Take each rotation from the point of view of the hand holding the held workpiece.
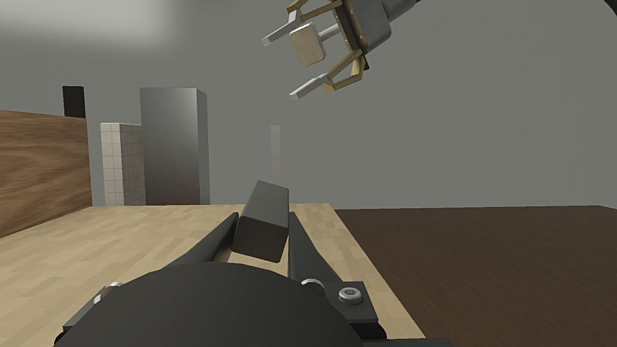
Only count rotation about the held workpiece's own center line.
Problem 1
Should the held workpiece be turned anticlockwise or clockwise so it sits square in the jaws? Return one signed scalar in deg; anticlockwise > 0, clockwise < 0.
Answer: 17
